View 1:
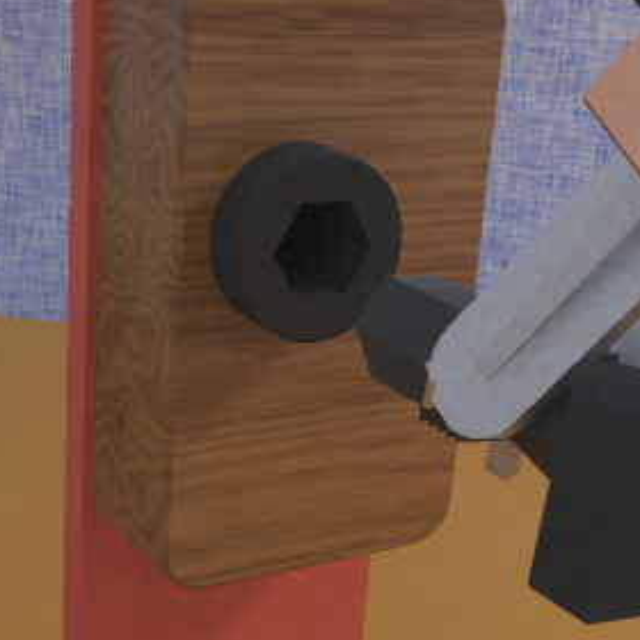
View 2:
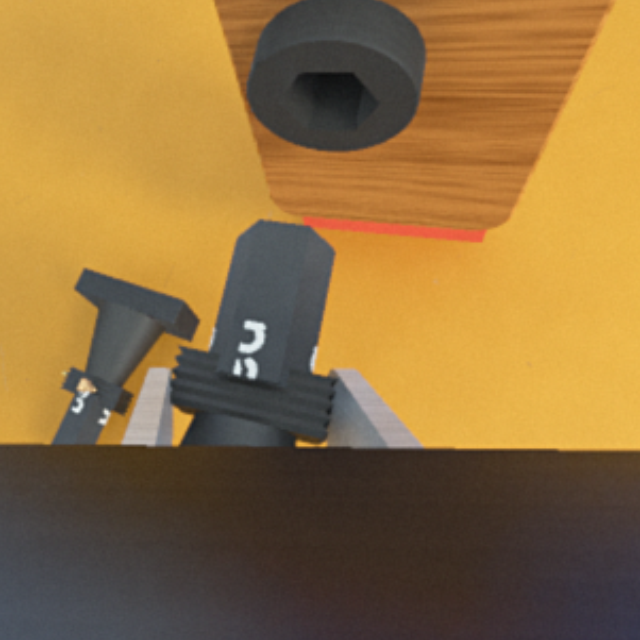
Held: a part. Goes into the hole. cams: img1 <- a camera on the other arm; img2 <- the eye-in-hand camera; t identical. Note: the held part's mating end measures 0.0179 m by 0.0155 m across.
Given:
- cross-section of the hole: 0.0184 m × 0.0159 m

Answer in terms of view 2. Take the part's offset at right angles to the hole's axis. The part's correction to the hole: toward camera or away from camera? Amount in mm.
Toward camera, 5 mm.
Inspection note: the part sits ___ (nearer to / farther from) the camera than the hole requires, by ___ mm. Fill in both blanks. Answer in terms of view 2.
Farther from, 5 mm
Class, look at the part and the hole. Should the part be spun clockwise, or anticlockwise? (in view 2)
anticlockwise
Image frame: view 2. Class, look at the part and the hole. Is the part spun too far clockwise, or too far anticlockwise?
clockwise
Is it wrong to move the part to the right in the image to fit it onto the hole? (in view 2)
No
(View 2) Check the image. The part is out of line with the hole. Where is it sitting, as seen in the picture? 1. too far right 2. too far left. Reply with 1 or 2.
2
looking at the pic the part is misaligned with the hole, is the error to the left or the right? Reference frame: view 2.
to the left
